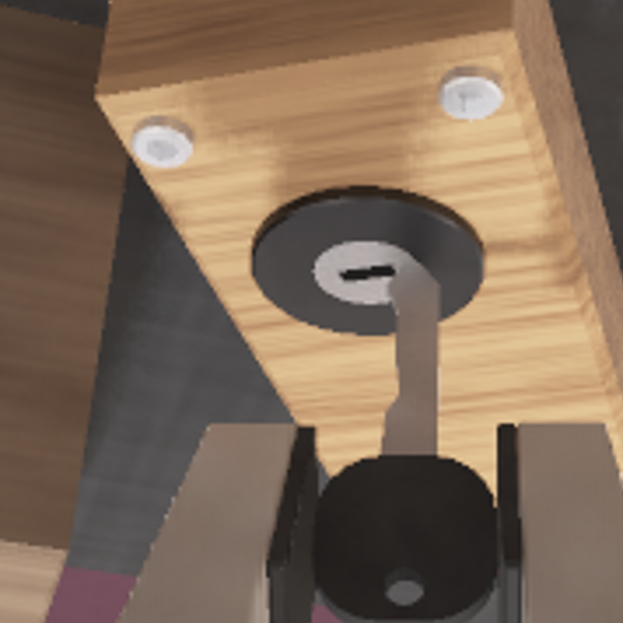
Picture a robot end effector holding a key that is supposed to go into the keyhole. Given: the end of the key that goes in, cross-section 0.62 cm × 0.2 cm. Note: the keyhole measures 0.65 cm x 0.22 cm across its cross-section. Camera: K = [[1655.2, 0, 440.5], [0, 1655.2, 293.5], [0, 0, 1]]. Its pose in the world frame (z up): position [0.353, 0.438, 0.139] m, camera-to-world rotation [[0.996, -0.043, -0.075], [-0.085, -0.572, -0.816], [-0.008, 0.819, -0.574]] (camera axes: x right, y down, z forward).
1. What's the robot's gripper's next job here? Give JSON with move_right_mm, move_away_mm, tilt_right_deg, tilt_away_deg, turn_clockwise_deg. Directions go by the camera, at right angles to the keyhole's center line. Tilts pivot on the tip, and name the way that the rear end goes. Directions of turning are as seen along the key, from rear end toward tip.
{"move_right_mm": -5.1, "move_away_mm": 1.4, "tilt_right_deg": 0, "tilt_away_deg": 0, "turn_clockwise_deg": -13}
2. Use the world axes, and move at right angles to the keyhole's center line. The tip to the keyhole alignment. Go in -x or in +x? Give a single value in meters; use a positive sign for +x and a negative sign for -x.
-0.0052
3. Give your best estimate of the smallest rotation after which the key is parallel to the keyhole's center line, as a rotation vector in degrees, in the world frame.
[0, 0, 0]
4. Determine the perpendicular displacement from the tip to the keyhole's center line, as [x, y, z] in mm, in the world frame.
[-5.2, -0.7, 0.0]
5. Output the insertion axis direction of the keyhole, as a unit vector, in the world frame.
[0.00, 0.00, -1.00]
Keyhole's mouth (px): [367, 273]
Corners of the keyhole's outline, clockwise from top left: [337, 271], [392, 263], [397, 274], [343, 282]
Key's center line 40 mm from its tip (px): [405, 594]
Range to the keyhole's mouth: 18.9 cm
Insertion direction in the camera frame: [0.01, -0.82, 0.57]
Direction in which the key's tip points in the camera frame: [0.01, -0.82, 0.57]
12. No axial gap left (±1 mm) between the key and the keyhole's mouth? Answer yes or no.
Yes
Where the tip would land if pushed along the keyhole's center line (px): [412, 267]
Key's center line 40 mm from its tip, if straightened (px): [405, 594]
